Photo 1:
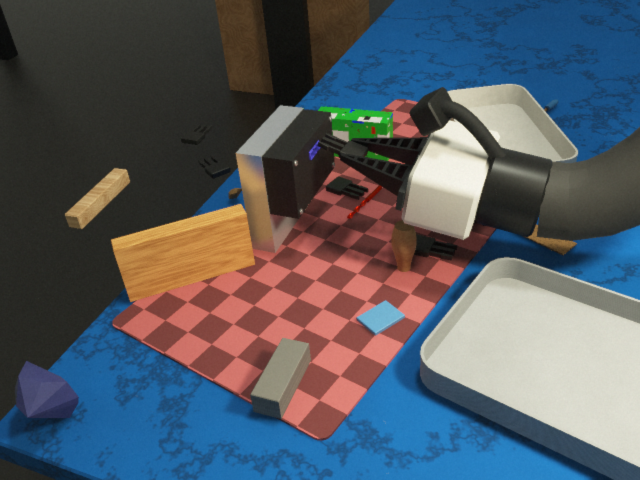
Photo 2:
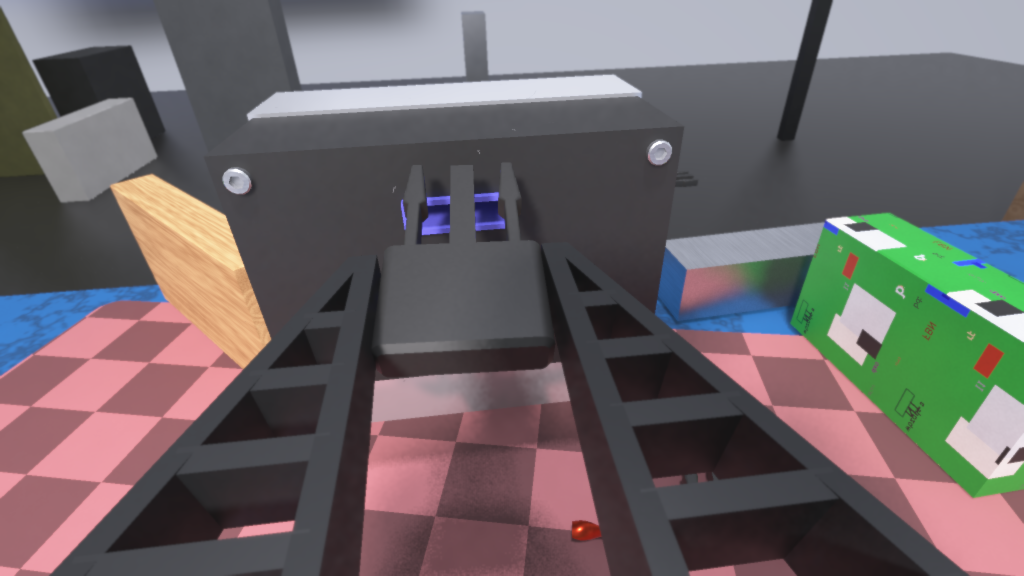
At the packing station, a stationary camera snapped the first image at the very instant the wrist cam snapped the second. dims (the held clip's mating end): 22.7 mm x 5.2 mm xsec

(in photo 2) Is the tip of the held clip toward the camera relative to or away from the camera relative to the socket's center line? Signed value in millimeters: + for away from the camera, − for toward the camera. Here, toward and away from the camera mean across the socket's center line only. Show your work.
Photo 2: tip at (462, 174), socket at (459, 215)
Photo 1: tip at (321, 139), socket at (315, 150)
Let g be the gap along the axis, d the offset away from photo 2's camera, and s the offset to the right in photo 2
s ≈ 1.5 mm
In photo 2 it looks -8.4 mm out along the axis: 0.41 g + 0.91 d - 0.01 s = -8.4
In photo 1 it looks 5.1 mm out along the axis: 0.93 g + 0.19 d + 0.31 s = 5.1
Solving: g = 7.6 mm, d = -12.6 mm
=> -12.6
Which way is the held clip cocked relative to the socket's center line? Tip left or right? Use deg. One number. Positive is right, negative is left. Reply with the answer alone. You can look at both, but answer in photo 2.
3
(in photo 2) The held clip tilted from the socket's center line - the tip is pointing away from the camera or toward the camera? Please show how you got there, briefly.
Tip at (462, 174)
30 mm back along its center line: (463, 280)
If it were straight, that would be at (469, 239)
The difference has a component of 43.7 px away from the camera
At about 5.34 px/mm, that's 43.7 / 5.34 = 8.2 mm
Its tail end leans asin(8.2 / 30) = 16° that way, so its tip points toward the camera
=> Toward
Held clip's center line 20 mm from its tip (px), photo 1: (339, 147)
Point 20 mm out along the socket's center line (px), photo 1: (333, 152)
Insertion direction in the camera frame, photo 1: [-0.93, -0.16, 0.33]
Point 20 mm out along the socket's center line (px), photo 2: (462, 256)
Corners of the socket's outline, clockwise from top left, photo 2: (406, 207), (508, 199), (509, 223), (410, 230)
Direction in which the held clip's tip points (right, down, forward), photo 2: [-0.07, -0.75, 0.66]
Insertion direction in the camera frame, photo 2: [-0.12, -0.54, 0.84]
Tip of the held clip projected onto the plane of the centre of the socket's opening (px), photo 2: (461, 162)
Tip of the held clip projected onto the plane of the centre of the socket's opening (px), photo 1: (315, 138)
